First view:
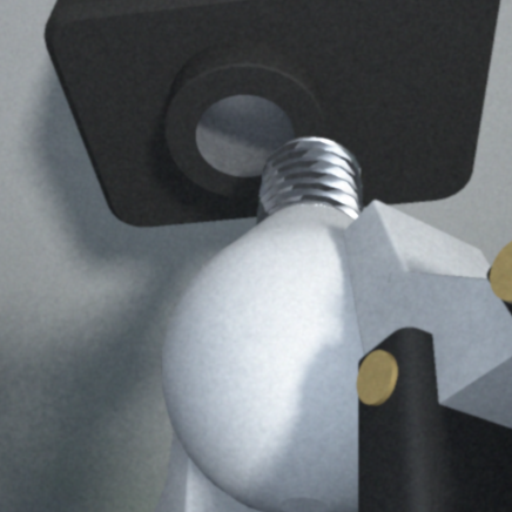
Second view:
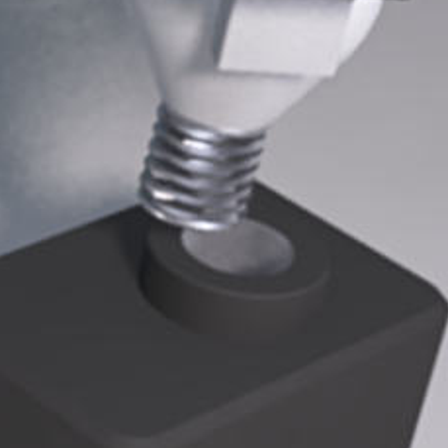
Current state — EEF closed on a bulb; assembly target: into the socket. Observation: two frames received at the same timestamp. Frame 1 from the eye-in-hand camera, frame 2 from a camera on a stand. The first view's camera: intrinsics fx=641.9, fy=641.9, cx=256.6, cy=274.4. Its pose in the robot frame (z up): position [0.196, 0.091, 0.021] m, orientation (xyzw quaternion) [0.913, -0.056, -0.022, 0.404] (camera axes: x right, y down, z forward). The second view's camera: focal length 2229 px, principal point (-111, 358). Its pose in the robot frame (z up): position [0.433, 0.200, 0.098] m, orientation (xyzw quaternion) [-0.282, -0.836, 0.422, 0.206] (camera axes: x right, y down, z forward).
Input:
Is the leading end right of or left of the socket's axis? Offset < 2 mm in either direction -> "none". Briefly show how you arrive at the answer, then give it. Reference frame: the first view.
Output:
Leading end at (311, 174), socket at (245, 138)
Gap along the axis ≈ 9.1 mm
Pushed straight in, it lands at (307, 142)
Its miss has a component of 62.6 px right
Scale that way ≈ 5.61 px/mm
Offset = 62.6 / 5.61 = 11.2 mm
=> Right
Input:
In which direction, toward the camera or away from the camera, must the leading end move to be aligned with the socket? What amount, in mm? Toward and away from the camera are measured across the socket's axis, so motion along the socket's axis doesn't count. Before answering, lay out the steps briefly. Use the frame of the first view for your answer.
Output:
The first view: leading end at (311, 174), socket at (245, 138)
The second view: leading end at (189, 206), socket at (238, 245)
Let g be the gap along the axis, d the offset away from the first view's camera, and s the offset to the right in the first view
s ≈ 11.2 mm
In the first view it looks 5.8 mm out along the axis: 0.58 g + 0.81 d - 0.07 s = 5.8
In the second view it looks 4.1 mm out along the axis: 0.87 g + 0.31 d - 0.38 s = 4.1
Solving: g = 9.0 mm, d = 1.7 mm
=> Toward, 1.7 mm
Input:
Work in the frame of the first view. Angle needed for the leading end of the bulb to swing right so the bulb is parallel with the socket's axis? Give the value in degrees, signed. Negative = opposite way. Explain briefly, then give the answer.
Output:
Leading end at (311, 174)
50 mm back along its center line: (304, 446)
If it were straight, that would be at (336, 445)
The difference has a component of 31.8 px left
At about 8.54 px/mm, that's 31.8 / 8.54 = 3.7 mm
Its tail end leans asin(3.7 / 50) = 4° that way, so its leading end points right
=> -4
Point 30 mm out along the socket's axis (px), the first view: (243, 260)
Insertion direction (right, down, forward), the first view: [0.00, -0.74, 0.67]
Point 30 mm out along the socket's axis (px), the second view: (277, 70)
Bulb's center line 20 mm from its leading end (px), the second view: (221, 85)
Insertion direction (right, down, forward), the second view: [-0.11, 0.82, 0.56]
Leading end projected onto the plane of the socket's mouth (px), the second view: (179, 258)
